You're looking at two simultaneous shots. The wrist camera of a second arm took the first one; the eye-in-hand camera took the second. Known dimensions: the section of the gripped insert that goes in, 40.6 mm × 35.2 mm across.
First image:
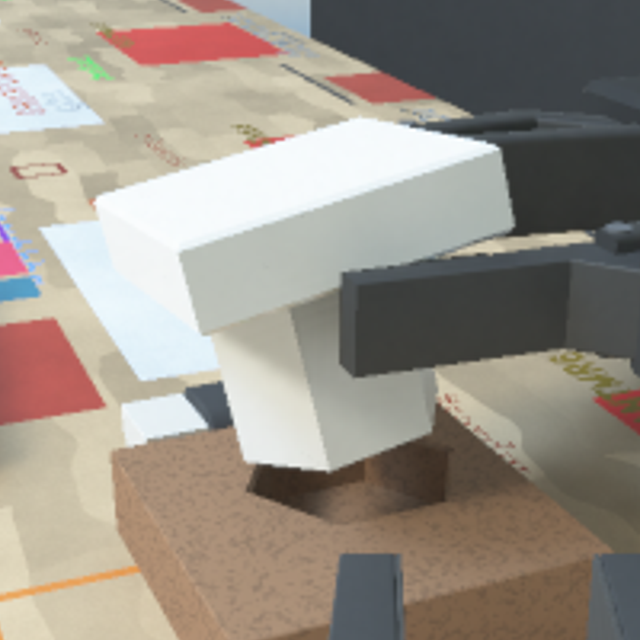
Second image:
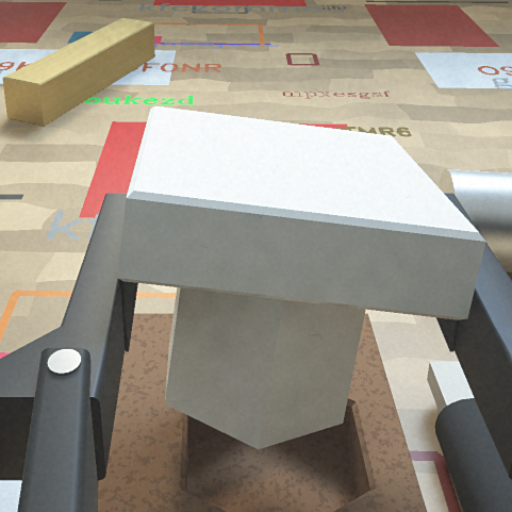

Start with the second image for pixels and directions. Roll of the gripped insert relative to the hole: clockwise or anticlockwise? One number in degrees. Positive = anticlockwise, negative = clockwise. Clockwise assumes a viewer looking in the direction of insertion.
0

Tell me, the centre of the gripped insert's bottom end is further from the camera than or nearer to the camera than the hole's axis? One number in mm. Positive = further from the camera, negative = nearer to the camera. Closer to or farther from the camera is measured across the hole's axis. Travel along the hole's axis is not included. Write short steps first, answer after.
The second image: bottom at [250, 382], hole at [273, 442]
The first image: bottom at [343, 424], hole at [352, 469]
Let g be the gap along the axis, d the offset away from the second image's camera, and s the offset to the right in the second image
s ≈ -5.3 mm
In the second image it looks 11.0 mm out along the axis: 0.67 g + 0.74 d + 0.02 s = 11.0
In the first image it looks 8.5 mm out along the axis: 0.89 g - 0.14 d + 0.44 s = 8.5
Solving: g = 12.7 mm, d = 3.5 mm
So: 3.5

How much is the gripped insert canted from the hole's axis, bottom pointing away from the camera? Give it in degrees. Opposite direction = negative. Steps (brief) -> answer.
Bottom at [250, 382]
30 mm back along its center line: [272, 250]
If it were straight, that would be at [254, 262]
The difference has a component of 16.6 px further from the camera
At about 3.0 px/mm, that's 16.6 / 3.0 = 5.5 mm
Its top leans asin(5.5 / 30) = 11° that way, so its bottom points nearer to the camera
So: -11

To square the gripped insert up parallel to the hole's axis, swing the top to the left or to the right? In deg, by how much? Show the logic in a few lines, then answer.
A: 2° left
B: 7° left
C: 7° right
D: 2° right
Bottom at [250, 382]
30 mm back along its center line: [272, 250]
If it were straight, that would be at [254, 262]
The difference has a component of 17.7 px to the right
At about 5.13 px/mm, that's 17.7 / 5.13 = 3.5 mm
Its top leans asin(3.5 / 30) = 7° that way, so its bottom points to the left
So: B
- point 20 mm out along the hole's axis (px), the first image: [352, 375]
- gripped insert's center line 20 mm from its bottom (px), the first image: [319, 326]
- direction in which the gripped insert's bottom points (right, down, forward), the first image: [0.21, 0.91, 0.35]
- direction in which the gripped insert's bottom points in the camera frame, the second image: [-0.13, 0.96, 0.23]
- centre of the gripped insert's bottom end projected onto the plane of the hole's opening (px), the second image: [249, 427]
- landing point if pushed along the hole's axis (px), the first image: [344, 483]

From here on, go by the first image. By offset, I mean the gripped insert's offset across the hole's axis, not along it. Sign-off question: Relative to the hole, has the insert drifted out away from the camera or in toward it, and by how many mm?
In toward the camera, 6.1 mm
